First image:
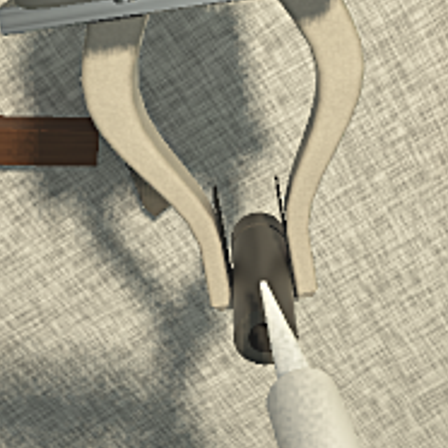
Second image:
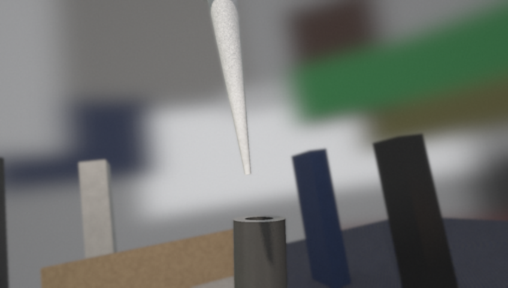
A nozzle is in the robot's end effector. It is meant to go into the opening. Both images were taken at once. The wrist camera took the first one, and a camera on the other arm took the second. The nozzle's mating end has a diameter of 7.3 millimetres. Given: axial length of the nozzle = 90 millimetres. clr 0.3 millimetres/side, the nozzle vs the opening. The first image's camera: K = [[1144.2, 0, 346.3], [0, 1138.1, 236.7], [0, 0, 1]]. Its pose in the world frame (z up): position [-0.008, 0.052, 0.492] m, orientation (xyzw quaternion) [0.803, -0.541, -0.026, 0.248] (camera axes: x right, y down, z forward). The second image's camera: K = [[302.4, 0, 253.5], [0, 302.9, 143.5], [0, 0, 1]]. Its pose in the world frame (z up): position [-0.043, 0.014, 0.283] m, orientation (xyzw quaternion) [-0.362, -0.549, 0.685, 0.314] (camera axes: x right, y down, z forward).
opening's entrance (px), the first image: x=265, y=337
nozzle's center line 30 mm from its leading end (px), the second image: x=229, y=42
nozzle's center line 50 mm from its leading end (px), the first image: x=310, y=420
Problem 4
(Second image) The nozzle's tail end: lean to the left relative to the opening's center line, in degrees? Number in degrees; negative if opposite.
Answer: 7.0
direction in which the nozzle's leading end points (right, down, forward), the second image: [0.15, 0.98, -0.13]
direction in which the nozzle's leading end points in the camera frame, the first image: [-0.22, -0.42, 0.88]
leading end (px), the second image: x=248, y=174
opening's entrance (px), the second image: x=259, y=218
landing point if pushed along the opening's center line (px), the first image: x=261, y=258
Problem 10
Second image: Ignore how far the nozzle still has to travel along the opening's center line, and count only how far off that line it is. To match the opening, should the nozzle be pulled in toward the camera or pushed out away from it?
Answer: Pushed out
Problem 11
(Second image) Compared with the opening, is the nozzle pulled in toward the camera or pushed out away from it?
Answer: Pulled in
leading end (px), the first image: x=263, y=284
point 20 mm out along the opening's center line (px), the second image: x=257, y=145
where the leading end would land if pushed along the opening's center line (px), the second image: x=249, y=230
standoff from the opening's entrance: 12 mm
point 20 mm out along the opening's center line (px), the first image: x=269, y=387
